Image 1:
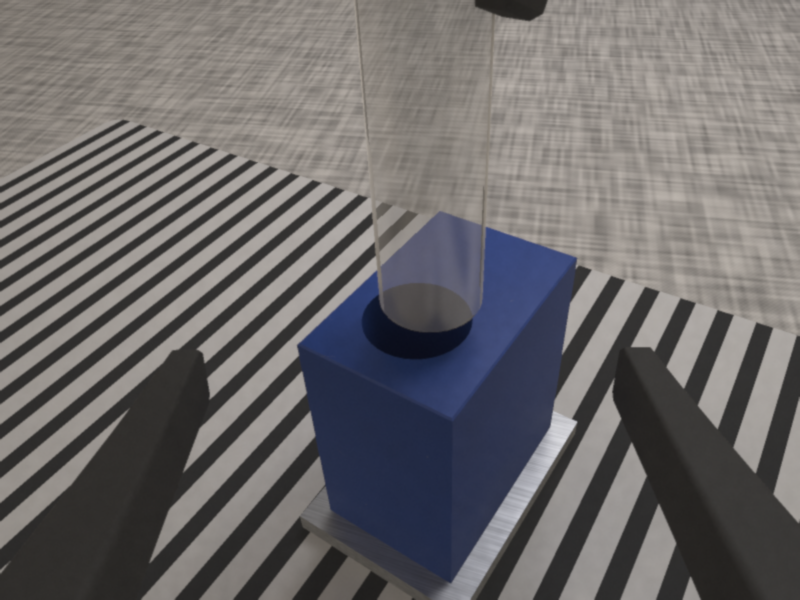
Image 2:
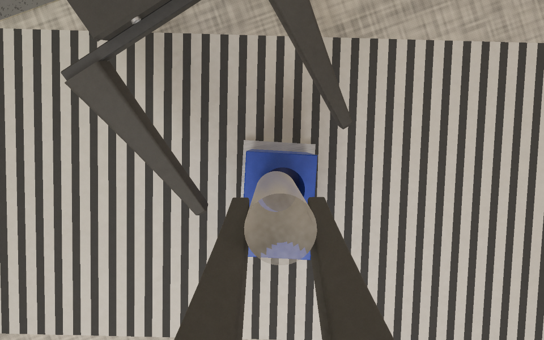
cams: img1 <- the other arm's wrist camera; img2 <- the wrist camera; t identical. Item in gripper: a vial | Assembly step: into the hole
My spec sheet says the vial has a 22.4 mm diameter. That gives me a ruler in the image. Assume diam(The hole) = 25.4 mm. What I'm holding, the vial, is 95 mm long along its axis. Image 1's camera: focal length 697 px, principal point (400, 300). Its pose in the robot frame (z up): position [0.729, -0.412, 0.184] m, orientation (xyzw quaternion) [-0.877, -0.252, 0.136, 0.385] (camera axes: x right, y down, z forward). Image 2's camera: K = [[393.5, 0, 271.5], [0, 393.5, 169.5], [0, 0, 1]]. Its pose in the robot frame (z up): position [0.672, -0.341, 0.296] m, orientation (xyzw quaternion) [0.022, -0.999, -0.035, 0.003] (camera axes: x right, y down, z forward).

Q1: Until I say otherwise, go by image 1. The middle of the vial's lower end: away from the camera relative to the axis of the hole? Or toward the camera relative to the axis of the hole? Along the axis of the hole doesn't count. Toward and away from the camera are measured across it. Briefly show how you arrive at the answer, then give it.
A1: Leading end at (430, 299), hole at (416, 318)
Gap along the axis ≈ 7.6 mm
Pushed straight in, it lands at (431, 324)
Its miss has a component of 5.9 px toward the camera
Scale that way ≈ 3.04 px/mm
Offset = 5.9 / 3.04 = 1.9 mm
=> toward
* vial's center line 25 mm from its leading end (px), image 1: (429, 204)
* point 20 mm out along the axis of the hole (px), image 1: (414, 249)
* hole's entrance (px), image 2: (282, 189)
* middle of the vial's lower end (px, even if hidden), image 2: (276, 191)
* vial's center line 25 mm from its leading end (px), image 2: (276, 197)
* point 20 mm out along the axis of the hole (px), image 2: (283, 194)
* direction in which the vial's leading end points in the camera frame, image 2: [0.00, -0.07, 1.00]
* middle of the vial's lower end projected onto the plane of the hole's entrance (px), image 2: (275, 189)
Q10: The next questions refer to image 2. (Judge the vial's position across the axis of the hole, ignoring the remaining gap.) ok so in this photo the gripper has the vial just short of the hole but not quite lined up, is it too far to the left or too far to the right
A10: too far to the left
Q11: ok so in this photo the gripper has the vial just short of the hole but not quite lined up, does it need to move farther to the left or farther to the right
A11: farther to the right
